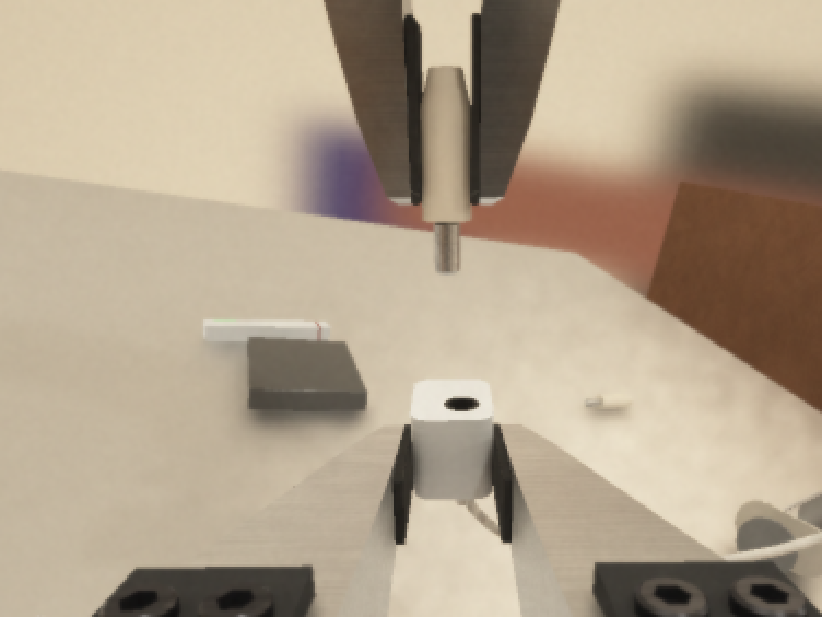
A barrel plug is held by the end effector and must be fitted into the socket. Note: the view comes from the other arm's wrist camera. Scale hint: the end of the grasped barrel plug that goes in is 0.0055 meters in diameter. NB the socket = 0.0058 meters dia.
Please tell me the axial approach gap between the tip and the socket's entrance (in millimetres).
25.4
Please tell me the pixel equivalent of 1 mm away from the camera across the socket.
1.9
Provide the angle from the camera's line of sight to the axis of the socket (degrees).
65.9
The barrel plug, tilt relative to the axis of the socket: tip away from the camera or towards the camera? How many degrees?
2.3° towards
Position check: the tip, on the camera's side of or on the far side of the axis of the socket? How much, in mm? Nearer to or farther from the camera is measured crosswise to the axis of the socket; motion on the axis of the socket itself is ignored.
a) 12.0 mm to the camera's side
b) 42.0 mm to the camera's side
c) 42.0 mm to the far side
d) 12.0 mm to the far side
d
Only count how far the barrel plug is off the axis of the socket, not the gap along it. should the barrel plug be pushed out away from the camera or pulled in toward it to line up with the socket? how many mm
pulled in toward the camera, 12.0 mm
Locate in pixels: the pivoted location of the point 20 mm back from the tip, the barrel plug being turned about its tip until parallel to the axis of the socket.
x=446, y=173
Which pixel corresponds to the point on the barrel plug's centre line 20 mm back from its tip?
x=446, y=173
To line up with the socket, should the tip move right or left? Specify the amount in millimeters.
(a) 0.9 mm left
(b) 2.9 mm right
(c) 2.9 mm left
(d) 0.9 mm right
b
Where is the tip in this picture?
x=447, y=273
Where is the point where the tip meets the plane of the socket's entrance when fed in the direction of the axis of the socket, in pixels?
x=448, y=383
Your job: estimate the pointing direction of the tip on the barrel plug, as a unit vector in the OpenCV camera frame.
[0.01, 0.91, 0.41]
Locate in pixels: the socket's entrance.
x=461, y=403
